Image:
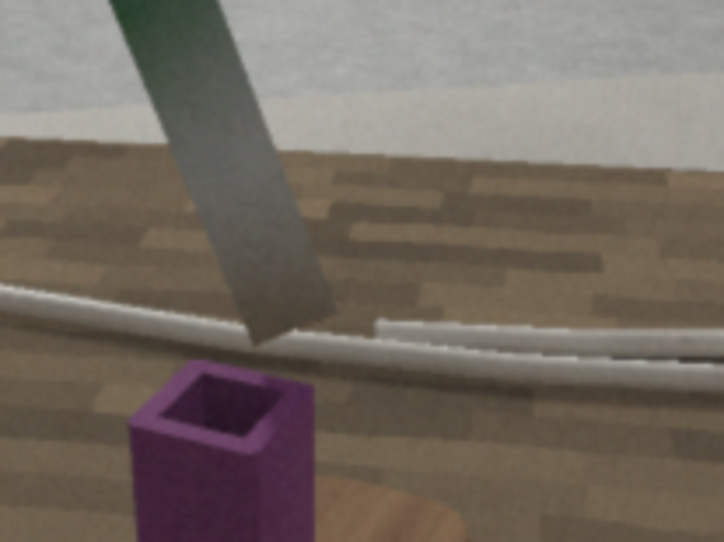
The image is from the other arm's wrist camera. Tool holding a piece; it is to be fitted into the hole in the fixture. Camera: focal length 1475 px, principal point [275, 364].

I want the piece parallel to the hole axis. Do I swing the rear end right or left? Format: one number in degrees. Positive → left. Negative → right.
-19

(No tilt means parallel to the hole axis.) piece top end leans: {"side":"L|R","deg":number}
{"side":"L","deg":19}

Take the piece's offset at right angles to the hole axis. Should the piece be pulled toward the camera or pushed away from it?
pulled

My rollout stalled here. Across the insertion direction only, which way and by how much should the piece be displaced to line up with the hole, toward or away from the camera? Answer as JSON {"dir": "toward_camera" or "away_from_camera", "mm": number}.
{"dir": "toward_camera", "mm": 7.8}

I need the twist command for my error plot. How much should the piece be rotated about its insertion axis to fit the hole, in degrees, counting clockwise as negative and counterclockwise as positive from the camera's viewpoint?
-34°

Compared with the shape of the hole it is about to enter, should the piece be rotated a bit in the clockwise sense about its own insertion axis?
Yes

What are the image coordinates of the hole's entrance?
[222, 404]

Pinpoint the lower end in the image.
[290, 312]

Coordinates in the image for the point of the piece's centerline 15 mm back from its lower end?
[235, 175]

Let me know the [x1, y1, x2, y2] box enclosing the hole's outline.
[156, 372, 287, 438]

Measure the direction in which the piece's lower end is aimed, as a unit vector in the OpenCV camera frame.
[0.34, 0.82, 0.46]

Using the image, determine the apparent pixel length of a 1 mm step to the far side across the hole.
5.5

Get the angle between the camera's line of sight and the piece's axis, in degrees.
64

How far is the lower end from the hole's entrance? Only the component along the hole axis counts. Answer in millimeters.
5.3 mm

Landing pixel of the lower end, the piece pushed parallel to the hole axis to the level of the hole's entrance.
[290, 361]

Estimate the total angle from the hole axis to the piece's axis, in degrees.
19
